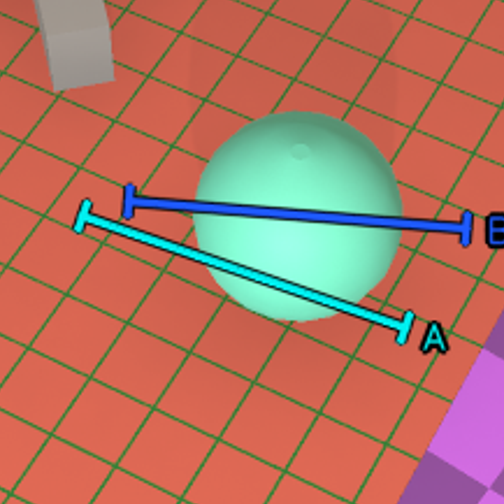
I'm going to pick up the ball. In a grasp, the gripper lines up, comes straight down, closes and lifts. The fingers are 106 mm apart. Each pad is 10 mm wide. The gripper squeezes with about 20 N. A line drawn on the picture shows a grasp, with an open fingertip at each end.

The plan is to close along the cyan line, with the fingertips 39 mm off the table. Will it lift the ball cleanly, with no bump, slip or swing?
No.
